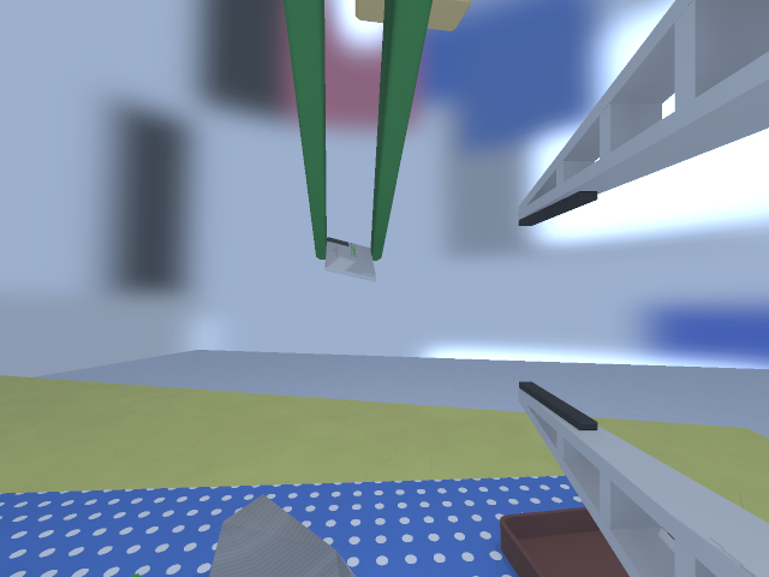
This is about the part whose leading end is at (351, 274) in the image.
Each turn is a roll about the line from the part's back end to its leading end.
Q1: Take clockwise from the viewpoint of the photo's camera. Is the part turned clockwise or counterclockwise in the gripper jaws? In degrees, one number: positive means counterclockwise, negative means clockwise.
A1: -14.4

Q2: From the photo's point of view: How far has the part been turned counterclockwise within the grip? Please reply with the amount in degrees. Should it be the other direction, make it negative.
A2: -14.4

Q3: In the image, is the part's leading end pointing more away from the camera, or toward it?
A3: Toward

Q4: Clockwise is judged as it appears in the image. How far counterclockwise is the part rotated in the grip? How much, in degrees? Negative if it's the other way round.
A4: -14.4

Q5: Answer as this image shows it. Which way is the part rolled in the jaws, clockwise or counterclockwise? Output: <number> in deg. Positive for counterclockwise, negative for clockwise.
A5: -14.4
